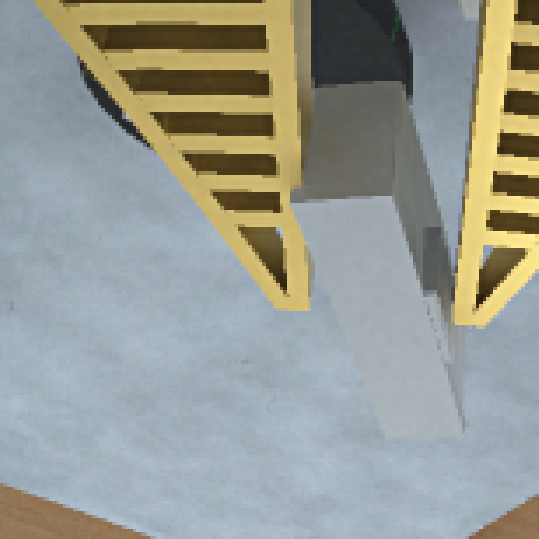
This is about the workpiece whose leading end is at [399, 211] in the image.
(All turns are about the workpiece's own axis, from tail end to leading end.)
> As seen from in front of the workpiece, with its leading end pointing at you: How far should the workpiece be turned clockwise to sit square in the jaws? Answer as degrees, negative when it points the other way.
-13

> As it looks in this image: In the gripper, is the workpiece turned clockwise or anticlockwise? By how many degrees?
anticlockwise, 13 deg
